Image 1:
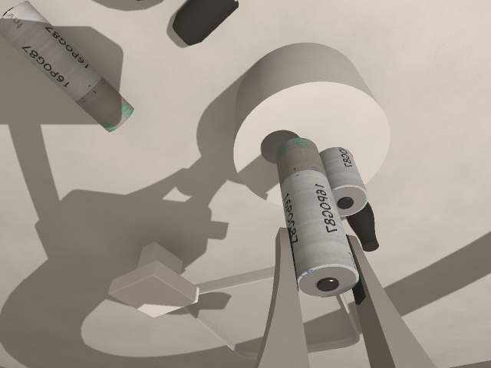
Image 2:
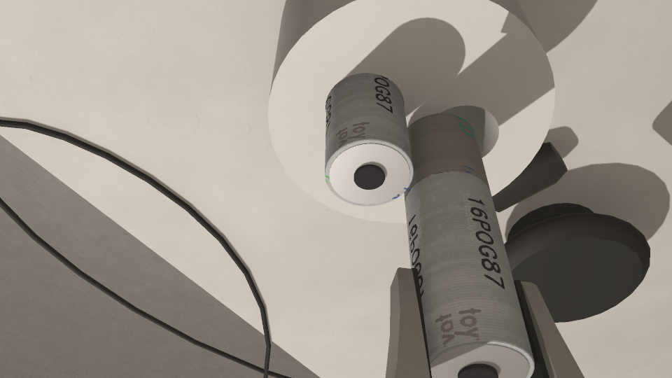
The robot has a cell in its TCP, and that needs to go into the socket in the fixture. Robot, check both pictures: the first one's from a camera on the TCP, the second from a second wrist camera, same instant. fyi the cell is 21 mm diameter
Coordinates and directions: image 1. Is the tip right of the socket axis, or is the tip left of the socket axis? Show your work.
Tip at (296, 154), socket at (281, 148)
Gap along the axis ≈ 4.4 mm
Pushed straight in, it lands at (295, 149)
Its miss has a component of 13.7 px right
Scale that way ≈ 2.0 px/mm
Offset = 13.7 / 2.0 = 6.8 mm
Answer: Right
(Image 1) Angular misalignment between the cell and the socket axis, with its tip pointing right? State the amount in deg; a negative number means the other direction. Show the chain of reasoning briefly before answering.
Tip at (296, 154)
50 mm back along its center line: (315, 235)
If it were straight, that would be at (312, 234)
The difference has a component of 3.4 px right
At about 2.68 px/mm, that's 3.4 / 2.68 = 1.3 mm
Its tail end leans asin(1.3 / 50) = 1° that way, so its tip points left
Answer: -1
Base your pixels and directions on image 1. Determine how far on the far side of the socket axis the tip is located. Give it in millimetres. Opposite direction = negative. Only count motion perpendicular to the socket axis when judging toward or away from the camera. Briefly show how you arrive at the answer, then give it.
Image 1: tip at (296, 154), socket at (281, 148)
Image 2: tip at (437, 143), socket at (460, 136)
Let g be the gap along the axis, d the offset away from image 1's camera, and s the offset to the right in image 1
s ≈ 6.8 mm
In image 1 it looks 4.4 mm out along the axis: 0.59 g + 0.8 d - 0.03 s = 4.4
In image 2 it looks 0.2 mm out along the axis: 0.63 g - 0.77 d - 0.09 s = 0.2
Solving: g = 4.4 mm, d = 2.5 mm
Answer: 2.5
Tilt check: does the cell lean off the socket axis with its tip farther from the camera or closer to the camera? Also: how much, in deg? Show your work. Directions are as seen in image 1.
If it were straight, the cell would be seen about 38° from end-on
It's seen about 39° from end-on
Its tail end leans 39 - 38 = 1° farther from the camera, so its tip points closer to the camera
Answer: 1° closer
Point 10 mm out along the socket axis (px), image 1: (283, 160)
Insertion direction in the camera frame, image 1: [0.00, -0.67, 0.74]
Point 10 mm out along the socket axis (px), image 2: (466, 159)
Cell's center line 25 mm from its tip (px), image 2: (448, 206)
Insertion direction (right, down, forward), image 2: [0.00, -0.67, 0.74]
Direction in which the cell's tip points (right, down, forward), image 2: [0.03, -0.67, 0.74]
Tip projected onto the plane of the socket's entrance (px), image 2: (435, 134)
